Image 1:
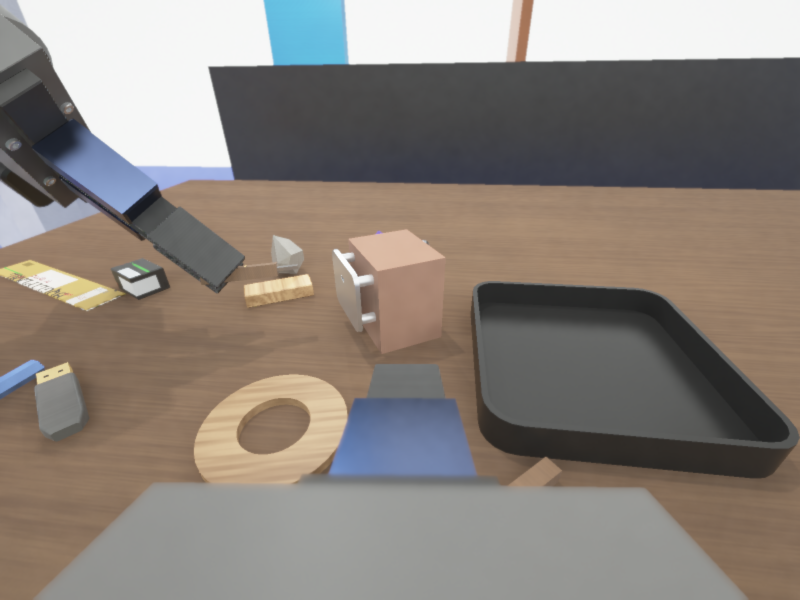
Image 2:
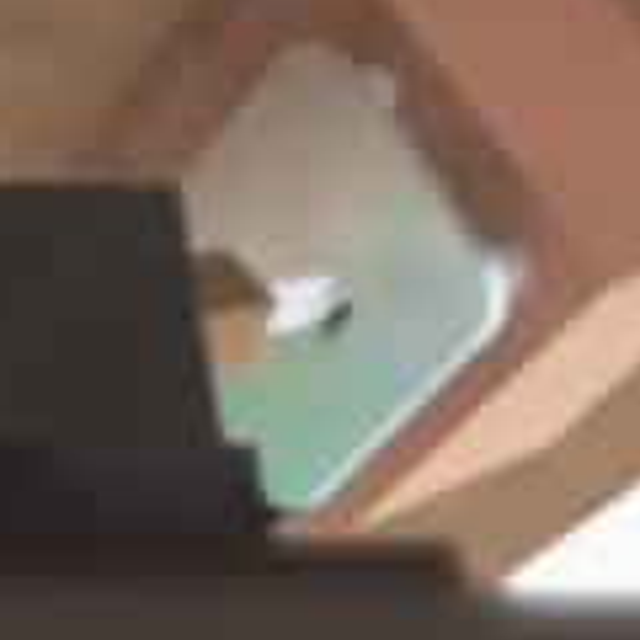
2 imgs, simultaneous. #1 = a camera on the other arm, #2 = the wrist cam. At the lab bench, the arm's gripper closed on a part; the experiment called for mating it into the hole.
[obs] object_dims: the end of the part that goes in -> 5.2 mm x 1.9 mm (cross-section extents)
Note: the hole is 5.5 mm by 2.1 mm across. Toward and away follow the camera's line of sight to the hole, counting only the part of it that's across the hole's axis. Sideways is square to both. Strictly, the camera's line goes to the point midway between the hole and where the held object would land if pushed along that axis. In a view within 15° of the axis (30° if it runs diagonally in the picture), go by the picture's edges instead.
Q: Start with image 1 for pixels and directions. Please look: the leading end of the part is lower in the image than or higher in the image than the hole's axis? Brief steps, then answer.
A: Tip at [297, 266], hole at [342, 279]
Gap along the axis ≈ 19.2 mm
Pushed straight in, it lands at [333, 260]
Its miss has a component of 20.2 px up in the image
Scale that way ≈ 1.89 px/mm
Offset = 20.2 / 1.89 = 10.7 mm
Answer: Higher
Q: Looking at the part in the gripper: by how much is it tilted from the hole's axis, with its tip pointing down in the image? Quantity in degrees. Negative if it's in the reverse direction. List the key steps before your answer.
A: Tip at [297, 266]
30 mm back along its center line: [237, 273]
If it were straight, that would be at [237, 277]
The difference has a component of 4.2 px up in the image
At about 2.0 px/mm, that's 4.2 / 2.0 = 2.1 mm
Its tail end leans asin(2.1 / 30) = 4° that way, so its tip points down in the image
Answer: 4
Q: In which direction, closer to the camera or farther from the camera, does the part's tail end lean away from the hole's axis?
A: Farther
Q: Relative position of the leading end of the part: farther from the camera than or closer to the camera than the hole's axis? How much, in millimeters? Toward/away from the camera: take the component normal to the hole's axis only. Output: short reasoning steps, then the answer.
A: Image 1: tip at [297, 266], hole at [342, 279]
Image 2: tip at [312, 293], hole at [333, 316]
Let g be the gap along the axis, d the offset away from image 1's camera, and s the offset downward in image 1
s ≈ -10.7 mm
In image 1 it looks 21.6 mm out along the axis: 0.98 g + 0.21 d + 0.01 s = 21.6
In image 2 it looks -2.3 mm across the axis (down is positive): -0.72 d - 0.7 s = -2.3
Solving: g = 19.2 mm, d = 13.6 mm
Answer: Farther, 13.6 mm
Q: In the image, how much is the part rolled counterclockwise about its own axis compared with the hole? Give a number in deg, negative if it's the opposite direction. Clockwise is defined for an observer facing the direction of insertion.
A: 15
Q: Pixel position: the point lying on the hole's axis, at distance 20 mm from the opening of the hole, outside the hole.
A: [303, 286]
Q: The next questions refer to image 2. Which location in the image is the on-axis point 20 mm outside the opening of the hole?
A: [188, 363]
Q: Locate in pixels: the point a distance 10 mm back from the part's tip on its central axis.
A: [240, 306]
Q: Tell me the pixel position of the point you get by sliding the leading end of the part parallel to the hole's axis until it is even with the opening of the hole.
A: [452, 249]
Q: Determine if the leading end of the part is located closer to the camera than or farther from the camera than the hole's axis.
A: Closer
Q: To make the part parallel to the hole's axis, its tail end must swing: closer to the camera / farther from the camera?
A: Farther
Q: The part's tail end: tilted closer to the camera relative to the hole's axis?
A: Yes
